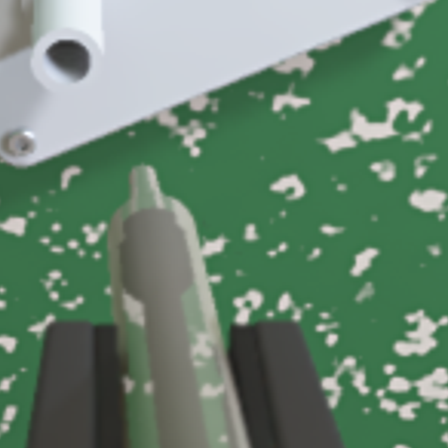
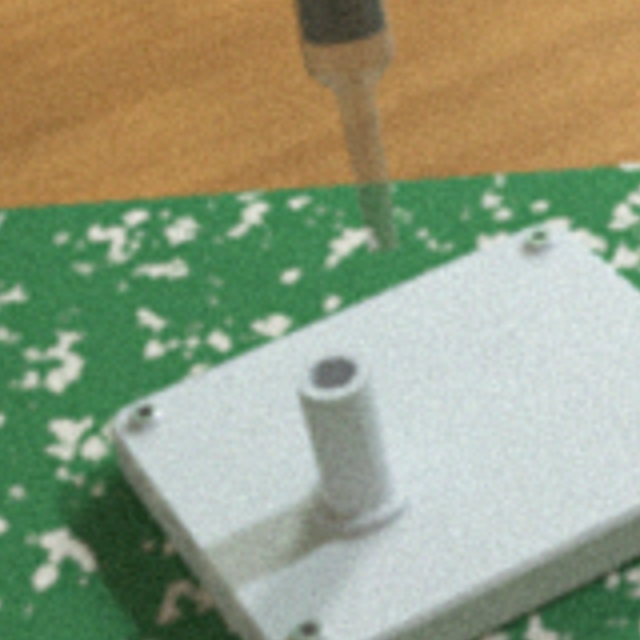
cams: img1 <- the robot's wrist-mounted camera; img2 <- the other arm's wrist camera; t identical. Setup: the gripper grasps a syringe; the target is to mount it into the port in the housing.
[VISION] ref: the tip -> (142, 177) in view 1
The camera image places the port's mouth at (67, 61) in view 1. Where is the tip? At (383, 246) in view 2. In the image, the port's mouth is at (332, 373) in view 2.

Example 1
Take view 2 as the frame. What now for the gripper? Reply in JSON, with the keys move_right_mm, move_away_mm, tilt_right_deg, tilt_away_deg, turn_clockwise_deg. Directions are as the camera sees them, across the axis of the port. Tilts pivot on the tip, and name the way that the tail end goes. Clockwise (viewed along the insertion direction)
{"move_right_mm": -9.4, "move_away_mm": 6.3, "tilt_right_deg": -1, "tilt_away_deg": -14, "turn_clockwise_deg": 0}
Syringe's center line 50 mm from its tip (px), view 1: (166, 334)
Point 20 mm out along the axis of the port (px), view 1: (66, 134)
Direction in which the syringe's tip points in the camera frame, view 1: [0.00, -0.47, 0.88]
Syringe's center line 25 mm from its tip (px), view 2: (345, 37)
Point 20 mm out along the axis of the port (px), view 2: (302, 244)
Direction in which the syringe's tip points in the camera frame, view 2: [0.13, 0.85, 0.51]
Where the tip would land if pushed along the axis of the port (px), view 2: (411, 387)
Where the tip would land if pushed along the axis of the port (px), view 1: (137, 96)
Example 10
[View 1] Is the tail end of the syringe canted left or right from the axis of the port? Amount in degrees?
Right, 1°
